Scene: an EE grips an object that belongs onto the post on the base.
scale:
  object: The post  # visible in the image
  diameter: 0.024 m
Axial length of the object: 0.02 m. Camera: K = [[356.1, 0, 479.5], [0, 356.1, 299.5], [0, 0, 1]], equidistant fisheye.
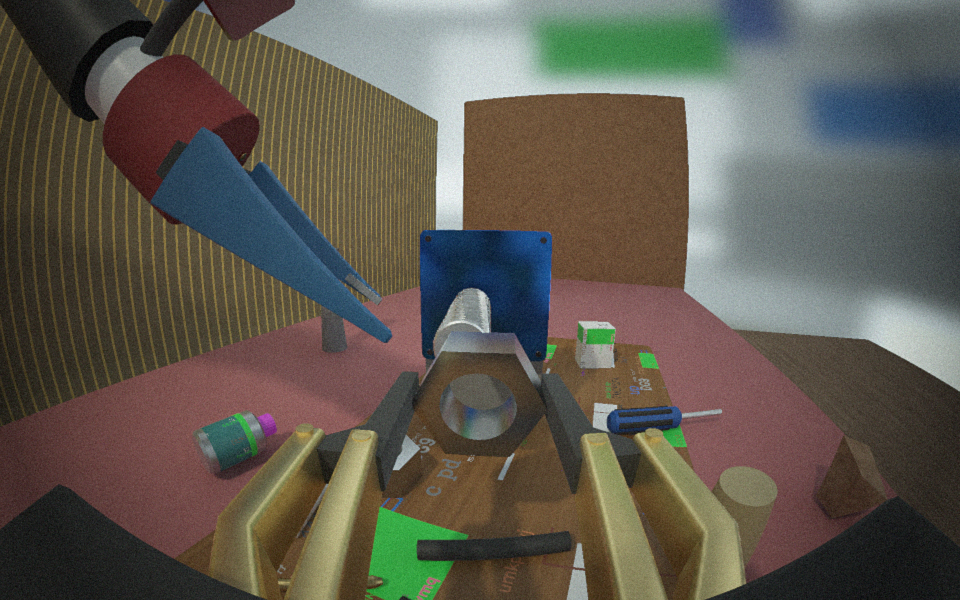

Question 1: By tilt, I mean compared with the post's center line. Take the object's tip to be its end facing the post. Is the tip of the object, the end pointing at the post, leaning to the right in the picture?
Yes
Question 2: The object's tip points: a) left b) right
b
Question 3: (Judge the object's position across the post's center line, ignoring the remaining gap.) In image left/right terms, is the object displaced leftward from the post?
No
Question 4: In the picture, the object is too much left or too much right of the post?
Too much right
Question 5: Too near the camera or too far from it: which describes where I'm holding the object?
Too far from it.
